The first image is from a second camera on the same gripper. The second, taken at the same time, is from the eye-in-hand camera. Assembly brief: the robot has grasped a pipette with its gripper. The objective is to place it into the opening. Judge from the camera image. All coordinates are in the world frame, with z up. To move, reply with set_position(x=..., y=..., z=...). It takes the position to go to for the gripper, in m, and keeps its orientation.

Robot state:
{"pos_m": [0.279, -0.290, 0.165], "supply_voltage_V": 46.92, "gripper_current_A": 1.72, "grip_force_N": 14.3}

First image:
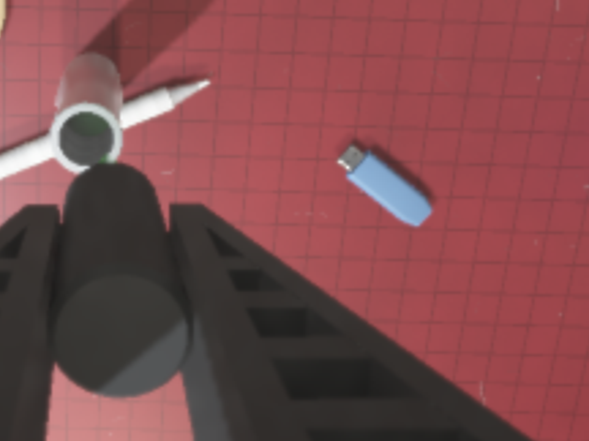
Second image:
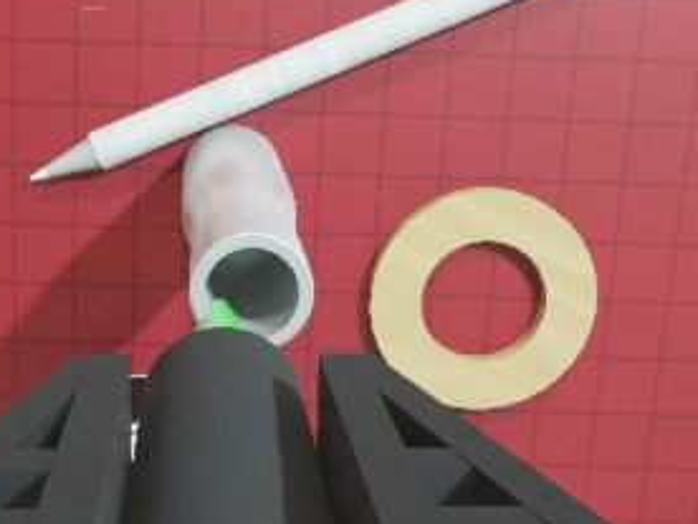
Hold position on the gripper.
set_position(x=0.279, y=-0.290, z=0.165)
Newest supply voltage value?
46.92 V
